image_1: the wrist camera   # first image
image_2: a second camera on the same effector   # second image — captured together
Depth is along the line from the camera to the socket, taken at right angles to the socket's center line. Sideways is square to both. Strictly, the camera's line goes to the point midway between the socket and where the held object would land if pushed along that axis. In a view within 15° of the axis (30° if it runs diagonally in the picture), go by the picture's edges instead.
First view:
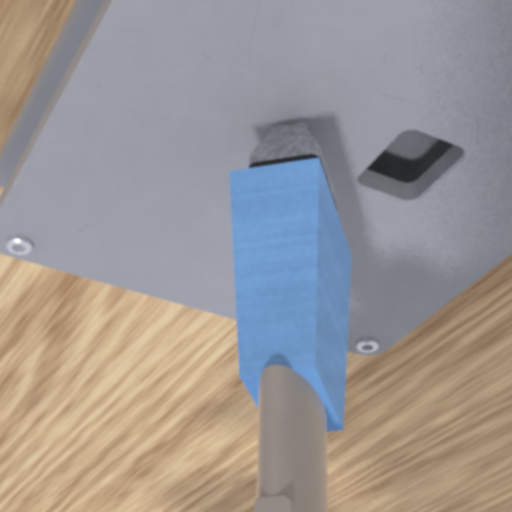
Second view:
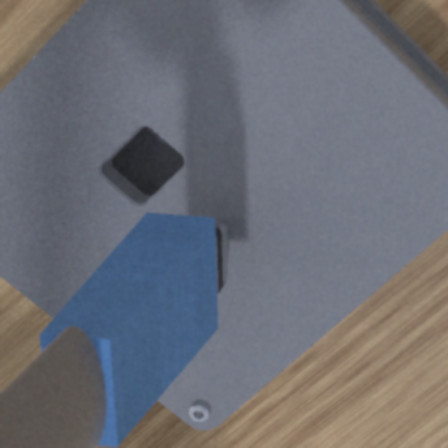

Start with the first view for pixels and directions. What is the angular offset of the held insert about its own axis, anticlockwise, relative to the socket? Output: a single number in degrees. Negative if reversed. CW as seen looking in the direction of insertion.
42

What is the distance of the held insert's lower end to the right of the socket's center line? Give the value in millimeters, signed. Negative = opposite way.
-17

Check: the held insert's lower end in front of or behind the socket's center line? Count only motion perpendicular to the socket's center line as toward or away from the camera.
In front

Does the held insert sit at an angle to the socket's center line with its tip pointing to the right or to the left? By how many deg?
0 degrees
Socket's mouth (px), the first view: x=410, y=168
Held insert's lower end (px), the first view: x=293, y=140
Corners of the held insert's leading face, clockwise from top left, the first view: x=270, y=127, x=305, y=121, x=316, y=153, x=282, y=158
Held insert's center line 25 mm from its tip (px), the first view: x=293, y=287
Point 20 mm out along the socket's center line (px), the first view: x=416, y=279
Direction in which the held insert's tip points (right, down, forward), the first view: [0.01, -0.88, 0.48]
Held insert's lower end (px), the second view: x=215, y=234
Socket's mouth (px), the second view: x=141, y=166
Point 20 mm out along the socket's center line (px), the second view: x=76, y=215
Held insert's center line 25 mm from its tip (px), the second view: x=148, y=312
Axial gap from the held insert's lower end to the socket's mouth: 2 mm
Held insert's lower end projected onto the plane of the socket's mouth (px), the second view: x=220, y=229
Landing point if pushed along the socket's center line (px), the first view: x=293, y=129

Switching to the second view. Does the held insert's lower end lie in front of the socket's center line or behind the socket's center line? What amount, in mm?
1 mm in front

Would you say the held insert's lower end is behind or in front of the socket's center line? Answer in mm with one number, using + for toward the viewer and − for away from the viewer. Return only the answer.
1

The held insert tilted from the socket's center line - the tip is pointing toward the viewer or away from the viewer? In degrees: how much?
0 degrees

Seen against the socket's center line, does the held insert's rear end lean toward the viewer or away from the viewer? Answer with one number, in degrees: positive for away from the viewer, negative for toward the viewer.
0
